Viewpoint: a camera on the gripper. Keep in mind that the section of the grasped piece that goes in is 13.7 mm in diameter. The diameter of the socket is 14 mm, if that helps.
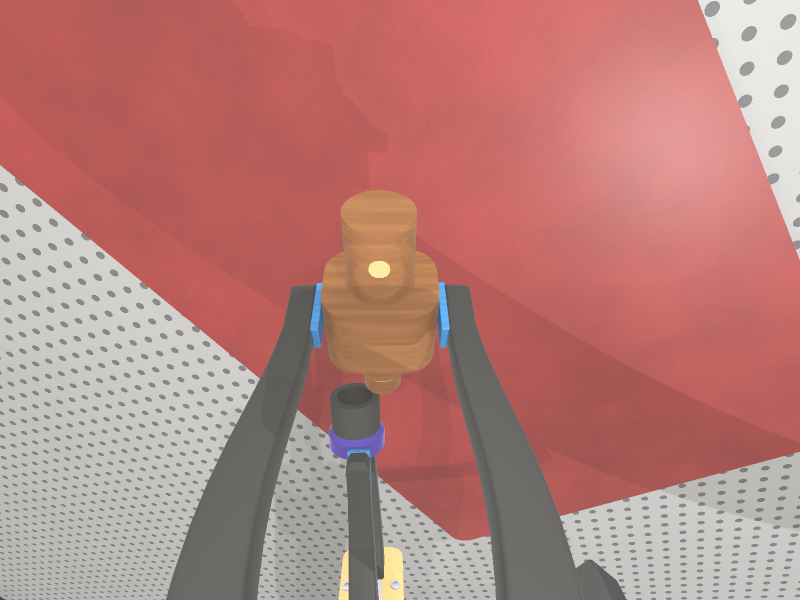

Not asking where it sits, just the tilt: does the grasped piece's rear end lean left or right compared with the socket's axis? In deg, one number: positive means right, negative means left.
-1

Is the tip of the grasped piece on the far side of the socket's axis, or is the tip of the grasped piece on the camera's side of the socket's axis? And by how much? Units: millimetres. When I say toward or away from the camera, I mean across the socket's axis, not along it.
Camera's side, 6 mm

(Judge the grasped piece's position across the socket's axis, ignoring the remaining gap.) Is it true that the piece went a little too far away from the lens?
No

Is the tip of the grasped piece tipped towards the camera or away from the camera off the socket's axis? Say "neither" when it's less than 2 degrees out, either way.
Away

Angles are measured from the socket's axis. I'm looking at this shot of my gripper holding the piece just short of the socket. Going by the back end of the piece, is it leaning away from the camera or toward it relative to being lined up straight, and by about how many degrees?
Toward the camera, 25°

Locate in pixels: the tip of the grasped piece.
(382, 380)

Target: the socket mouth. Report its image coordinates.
(354, 395)

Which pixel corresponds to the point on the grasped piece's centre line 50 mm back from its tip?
(380, 282)

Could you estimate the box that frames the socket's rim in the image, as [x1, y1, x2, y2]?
[336, 386, 372, 405]

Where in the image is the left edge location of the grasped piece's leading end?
(365, 381)

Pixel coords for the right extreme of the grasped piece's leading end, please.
(399, 378)

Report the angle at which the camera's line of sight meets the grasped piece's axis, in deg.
36 degrees

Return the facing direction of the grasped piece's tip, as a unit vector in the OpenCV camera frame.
[-0.01, 0.71, 0.71]

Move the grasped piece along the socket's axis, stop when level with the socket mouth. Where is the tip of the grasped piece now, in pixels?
(383, 402)

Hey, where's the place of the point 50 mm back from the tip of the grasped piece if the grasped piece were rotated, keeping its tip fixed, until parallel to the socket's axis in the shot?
(378, 250)
